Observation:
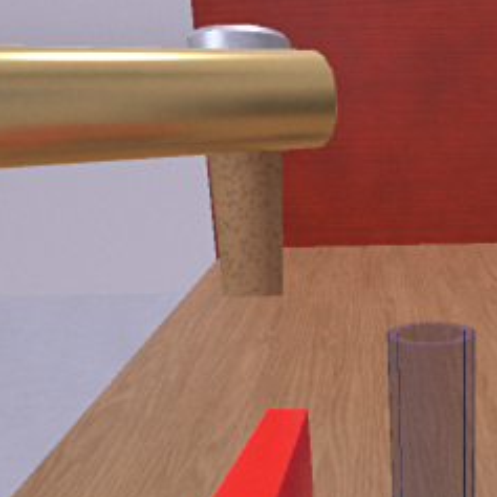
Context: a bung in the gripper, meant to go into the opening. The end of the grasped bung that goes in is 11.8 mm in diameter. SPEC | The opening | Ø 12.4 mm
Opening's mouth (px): (431, 332)
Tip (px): (253, 295)
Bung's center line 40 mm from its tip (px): (239, 49)
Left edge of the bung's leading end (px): (224, 296)
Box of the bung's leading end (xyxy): [223, 294, 282, 297]
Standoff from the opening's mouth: 8.1 mm
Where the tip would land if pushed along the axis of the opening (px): (257, 341)

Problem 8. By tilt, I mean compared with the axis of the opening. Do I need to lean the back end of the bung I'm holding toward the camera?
Yes.

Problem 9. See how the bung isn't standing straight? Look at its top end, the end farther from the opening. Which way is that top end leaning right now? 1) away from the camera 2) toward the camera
1
